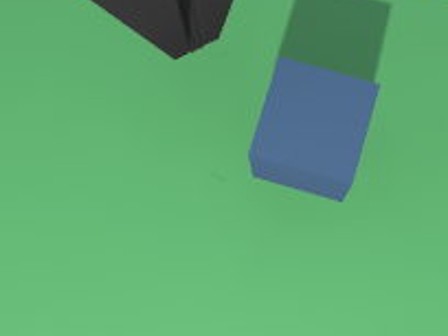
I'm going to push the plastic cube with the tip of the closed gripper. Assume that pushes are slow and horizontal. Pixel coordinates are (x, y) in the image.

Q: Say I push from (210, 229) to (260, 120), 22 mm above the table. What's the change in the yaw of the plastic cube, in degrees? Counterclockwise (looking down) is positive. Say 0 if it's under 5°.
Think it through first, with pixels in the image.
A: In the image, it goes mostly up.
The center of mass is at (312, 133). Projected to the push's height, it's at (313, 125).
The push's line passes left of the center of mass.
Pushing up, left of the center of mass, turns it clockwise.
Answer: -42
